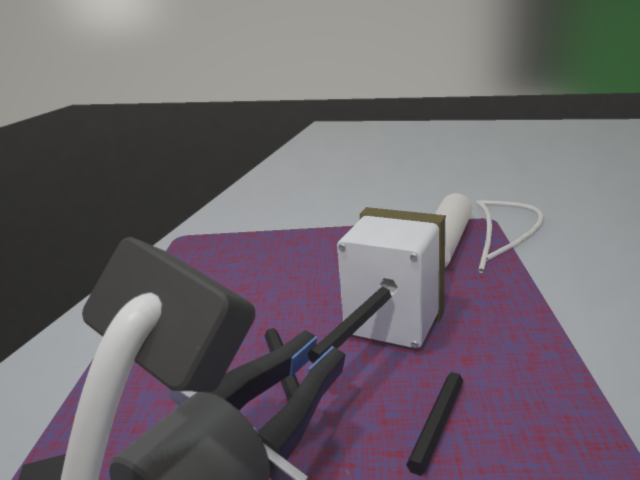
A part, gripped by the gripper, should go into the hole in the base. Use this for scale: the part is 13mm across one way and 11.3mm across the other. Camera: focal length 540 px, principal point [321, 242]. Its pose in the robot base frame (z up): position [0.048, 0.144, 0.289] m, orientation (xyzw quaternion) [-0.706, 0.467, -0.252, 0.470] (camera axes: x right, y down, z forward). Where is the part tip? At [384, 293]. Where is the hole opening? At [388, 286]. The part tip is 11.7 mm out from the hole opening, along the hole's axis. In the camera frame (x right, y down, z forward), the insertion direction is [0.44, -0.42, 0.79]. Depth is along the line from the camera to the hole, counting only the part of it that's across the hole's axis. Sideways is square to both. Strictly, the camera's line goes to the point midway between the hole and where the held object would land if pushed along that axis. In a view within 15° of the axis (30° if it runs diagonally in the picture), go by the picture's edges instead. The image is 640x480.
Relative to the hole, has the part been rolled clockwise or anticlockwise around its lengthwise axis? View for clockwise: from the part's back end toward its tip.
clockwise

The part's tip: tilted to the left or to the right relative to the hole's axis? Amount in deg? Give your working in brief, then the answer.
Tip at [384, 293]
50 mm back along its center line: [350, 325]
If it were straight, that would be at [360, 327]
The difference has a component of 10.3 px to the left
At about 1.39 px/mm, that's 10.3 / 1.39 = 7.4 mm
Its back end leans asin(7.4 / 50) = 9° that way, so its tip points to the right
So: 9° right

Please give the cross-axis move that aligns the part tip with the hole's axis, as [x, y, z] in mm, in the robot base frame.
[0.0, 1.1, -0.4]

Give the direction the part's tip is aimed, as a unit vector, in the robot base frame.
[0.98, -0.18, 0.01]

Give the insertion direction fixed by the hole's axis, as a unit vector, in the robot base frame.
[1.00, 0.00, 0.00]

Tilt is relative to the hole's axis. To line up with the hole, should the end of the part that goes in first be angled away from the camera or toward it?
away

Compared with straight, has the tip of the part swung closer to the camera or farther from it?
closer

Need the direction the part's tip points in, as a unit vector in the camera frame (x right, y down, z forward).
[0.59, -0.40, 0.70]

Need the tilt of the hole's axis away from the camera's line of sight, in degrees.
36

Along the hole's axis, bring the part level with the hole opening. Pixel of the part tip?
[389, 286]
